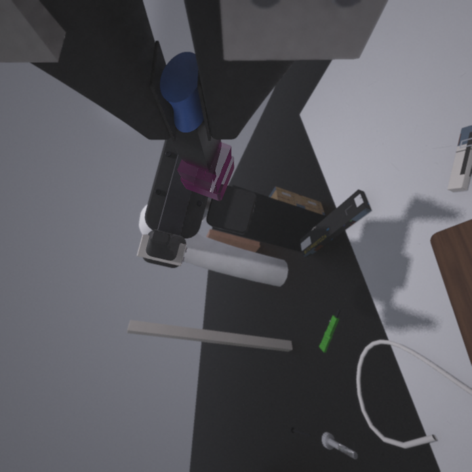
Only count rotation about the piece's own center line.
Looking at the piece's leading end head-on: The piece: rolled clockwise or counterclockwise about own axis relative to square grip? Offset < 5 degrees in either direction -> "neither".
counterclockwise
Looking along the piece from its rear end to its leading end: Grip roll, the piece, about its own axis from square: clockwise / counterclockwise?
clockwise
